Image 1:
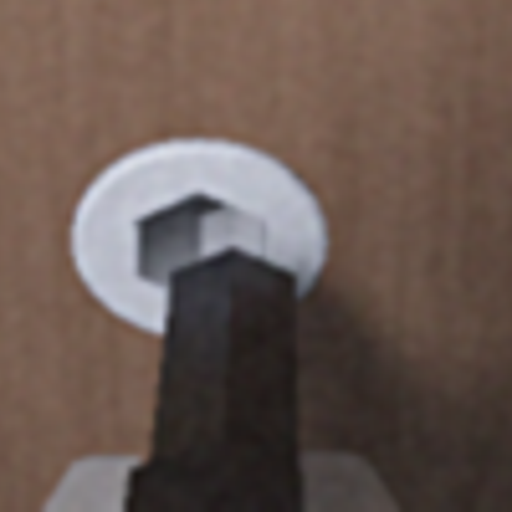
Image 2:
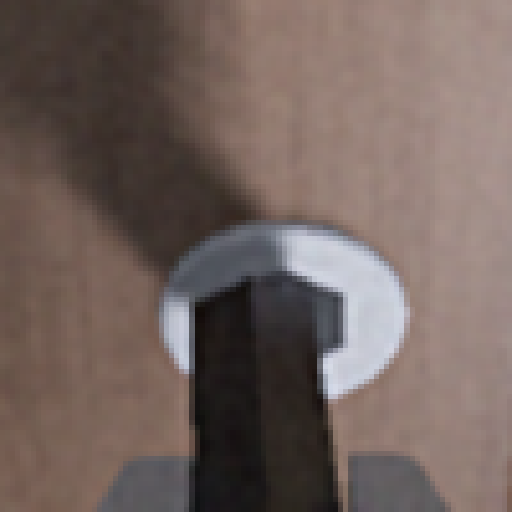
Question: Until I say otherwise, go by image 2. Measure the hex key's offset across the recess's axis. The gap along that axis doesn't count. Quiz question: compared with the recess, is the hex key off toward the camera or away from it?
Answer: Toward it

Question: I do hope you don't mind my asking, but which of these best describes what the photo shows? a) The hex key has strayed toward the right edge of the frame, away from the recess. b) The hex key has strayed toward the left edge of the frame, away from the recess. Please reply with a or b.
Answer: b

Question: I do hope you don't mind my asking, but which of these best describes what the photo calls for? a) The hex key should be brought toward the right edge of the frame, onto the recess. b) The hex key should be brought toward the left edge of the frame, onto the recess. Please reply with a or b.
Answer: a

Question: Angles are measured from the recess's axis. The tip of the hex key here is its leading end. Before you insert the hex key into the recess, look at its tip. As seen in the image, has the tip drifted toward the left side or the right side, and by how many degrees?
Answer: The left side, 3 degrees

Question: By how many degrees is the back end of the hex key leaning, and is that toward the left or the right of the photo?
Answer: 3°, toward the right.

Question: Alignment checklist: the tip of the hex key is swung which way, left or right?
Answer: left
